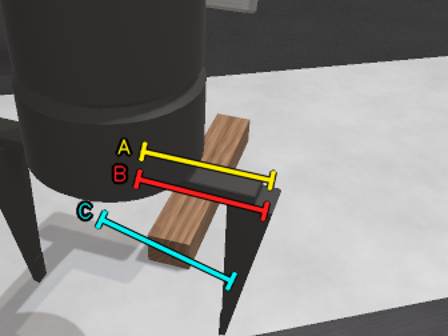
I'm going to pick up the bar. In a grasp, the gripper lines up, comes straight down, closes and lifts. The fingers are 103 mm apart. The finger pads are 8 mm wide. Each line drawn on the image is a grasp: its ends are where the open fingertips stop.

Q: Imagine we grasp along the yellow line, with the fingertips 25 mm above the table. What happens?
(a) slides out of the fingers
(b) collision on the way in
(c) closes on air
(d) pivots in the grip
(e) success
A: c
